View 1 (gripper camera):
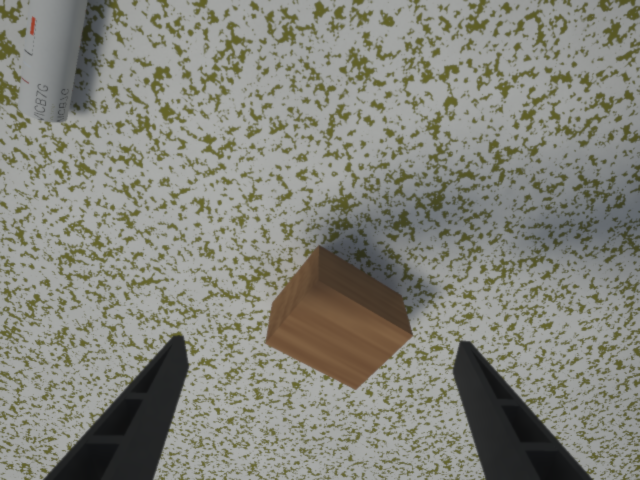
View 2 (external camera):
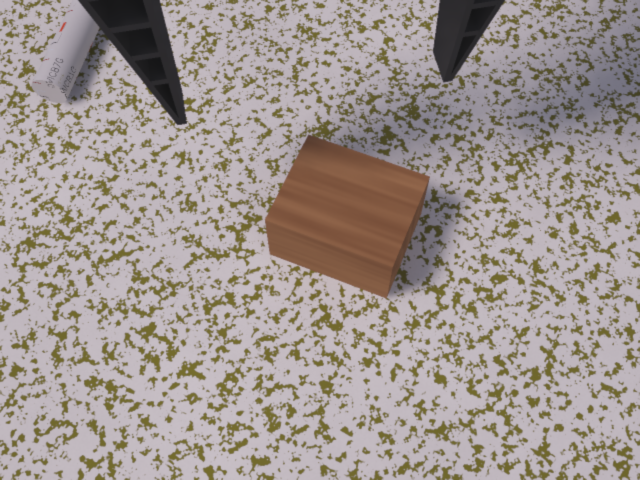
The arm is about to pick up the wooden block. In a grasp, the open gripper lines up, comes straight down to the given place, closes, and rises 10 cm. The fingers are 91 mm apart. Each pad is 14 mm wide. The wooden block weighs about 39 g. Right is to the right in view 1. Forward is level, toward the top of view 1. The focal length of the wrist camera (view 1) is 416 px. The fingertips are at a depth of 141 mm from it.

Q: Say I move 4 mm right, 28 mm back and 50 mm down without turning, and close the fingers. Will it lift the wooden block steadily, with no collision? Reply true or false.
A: true

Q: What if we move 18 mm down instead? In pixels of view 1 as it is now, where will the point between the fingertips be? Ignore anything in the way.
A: (321, 318)

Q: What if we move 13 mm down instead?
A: (321, 328)

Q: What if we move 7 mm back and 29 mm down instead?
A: (321, 315)

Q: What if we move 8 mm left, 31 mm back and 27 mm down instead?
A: (303, 361)
